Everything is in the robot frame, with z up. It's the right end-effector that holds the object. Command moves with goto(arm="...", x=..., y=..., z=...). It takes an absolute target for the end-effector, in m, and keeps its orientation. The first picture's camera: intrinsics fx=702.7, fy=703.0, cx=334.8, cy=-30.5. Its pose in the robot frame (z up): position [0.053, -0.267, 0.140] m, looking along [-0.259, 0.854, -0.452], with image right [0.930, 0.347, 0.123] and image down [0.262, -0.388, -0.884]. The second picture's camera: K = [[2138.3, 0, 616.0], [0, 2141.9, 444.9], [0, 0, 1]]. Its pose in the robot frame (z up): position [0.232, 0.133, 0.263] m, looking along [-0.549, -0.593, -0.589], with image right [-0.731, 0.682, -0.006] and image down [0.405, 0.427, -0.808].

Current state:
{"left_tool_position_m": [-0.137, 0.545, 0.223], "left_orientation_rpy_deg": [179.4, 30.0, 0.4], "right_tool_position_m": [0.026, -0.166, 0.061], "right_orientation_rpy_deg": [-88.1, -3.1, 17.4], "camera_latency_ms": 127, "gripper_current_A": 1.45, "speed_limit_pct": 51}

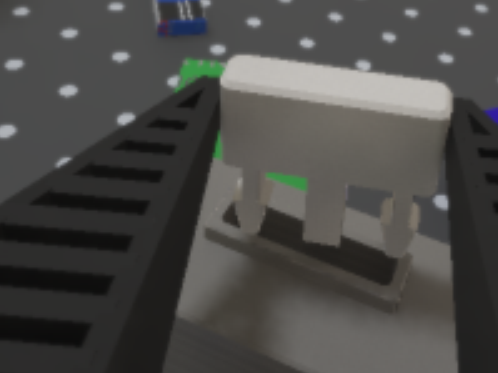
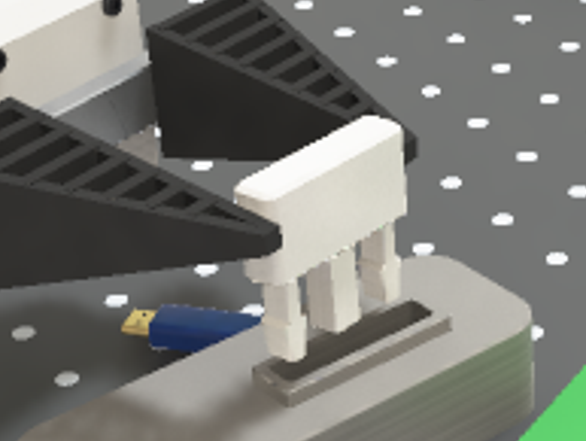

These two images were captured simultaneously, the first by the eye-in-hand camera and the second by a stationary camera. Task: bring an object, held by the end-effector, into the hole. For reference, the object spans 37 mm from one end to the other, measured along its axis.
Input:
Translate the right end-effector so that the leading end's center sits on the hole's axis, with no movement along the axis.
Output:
goto(arm="right", x=0.023, y=-0.165, z=0.061)
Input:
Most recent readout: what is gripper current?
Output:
1.45 A
